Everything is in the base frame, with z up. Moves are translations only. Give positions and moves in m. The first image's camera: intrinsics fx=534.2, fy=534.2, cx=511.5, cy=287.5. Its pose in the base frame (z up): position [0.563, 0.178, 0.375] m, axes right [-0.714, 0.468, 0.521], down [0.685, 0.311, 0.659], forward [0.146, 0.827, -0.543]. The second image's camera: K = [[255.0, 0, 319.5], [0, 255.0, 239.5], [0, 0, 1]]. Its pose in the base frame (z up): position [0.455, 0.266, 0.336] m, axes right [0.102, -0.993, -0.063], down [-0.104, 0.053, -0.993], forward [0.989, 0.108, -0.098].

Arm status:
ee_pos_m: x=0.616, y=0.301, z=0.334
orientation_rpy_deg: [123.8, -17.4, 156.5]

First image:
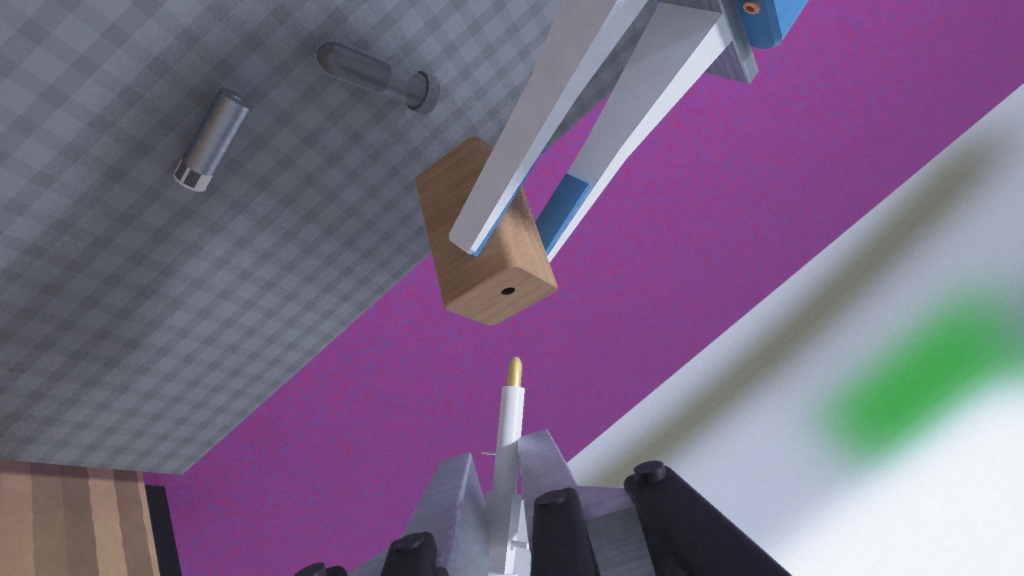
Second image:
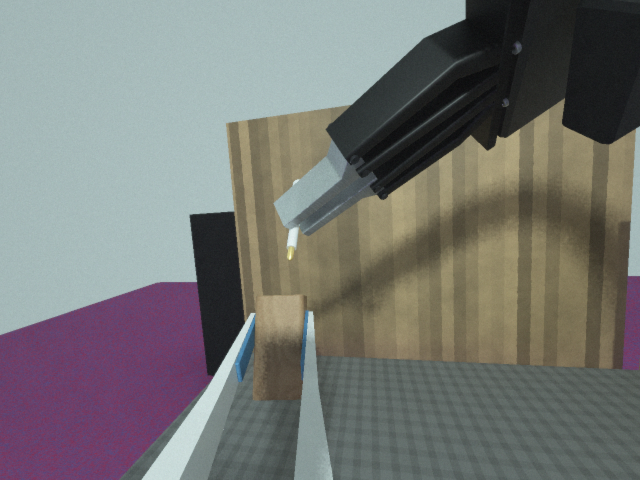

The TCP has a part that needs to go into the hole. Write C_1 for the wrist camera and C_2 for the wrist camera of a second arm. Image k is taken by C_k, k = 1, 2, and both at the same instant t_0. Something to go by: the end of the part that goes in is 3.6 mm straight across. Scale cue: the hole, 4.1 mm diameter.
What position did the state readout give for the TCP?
x=0.616, y=0.301, z=0.334
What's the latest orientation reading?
[123.8, -17.4, 156.5]
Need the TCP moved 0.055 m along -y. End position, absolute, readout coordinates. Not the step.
x=0.616, y=0.246, z=0.334
